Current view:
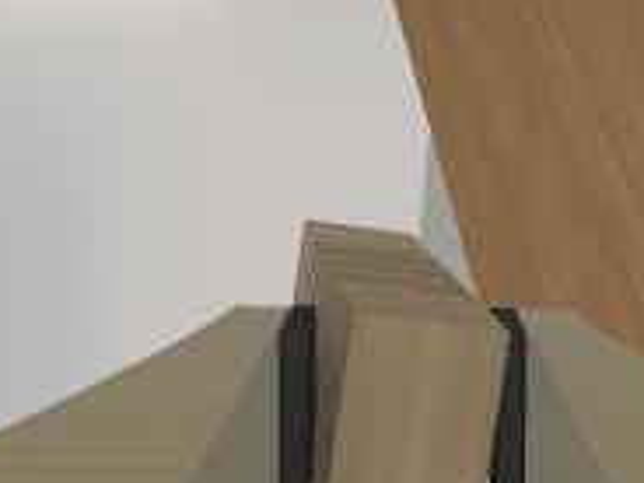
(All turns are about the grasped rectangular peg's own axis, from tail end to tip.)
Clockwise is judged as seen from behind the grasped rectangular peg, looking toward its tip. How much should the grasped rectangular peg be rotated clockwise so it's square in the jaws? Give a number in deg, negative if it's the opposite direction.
-7.9

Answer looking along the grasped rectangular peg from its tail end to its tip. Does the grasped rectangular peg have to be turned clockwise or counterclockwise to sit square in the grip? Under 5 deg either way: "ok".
counterclockwise
